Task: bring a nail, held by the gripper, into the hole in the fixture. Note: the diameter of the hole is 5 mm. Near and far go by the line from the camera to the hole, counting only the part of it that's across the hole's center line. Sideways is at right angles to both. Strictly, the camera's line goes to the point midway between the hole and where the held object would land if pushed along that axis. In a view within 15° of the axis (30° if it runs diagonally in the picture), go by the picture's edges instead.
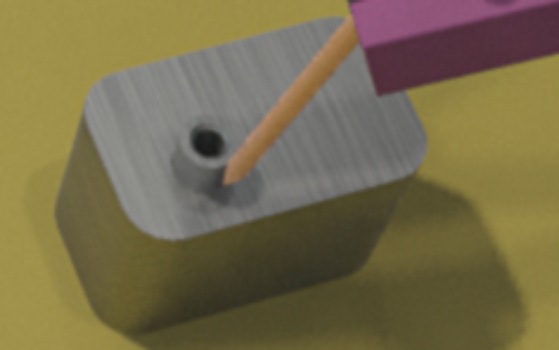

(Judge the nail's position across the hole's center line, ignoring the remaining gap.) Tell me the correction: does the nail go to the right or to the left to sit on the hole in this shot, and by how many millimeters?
To the left, 4.5 millimeters
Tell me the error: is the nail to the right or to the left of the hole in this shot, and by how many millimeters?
To the right, 4.5 millimeters
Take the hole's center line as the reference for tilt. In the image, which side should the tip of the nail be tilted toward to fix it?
Right
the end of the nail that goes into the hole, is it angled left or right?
left
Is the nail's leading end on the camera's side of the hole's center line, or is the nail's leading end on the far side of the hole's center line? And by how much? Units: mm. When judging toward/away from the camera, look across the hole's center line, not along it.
camera's side, 7.4 mm
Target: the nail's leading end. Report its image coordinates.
(225, 183)
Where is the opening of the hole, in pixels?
(209, 141)
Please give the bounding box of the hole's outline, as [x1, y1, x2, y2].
[193, 127, 225, 155]
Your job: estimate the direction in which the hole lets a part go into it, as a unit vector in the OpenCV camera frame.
[-0.04, 0.49, 0.87]
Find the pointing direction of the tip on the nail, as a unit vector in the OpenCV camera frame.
[-0.23, 0.47, 0.85]
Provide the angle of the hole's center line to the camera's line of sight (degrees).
30.5 deg
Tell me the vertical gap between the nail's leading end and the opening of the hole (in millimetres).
2.4 mm
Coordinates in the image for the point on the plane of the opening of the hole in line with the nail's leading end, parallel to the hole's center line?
(222, 191)
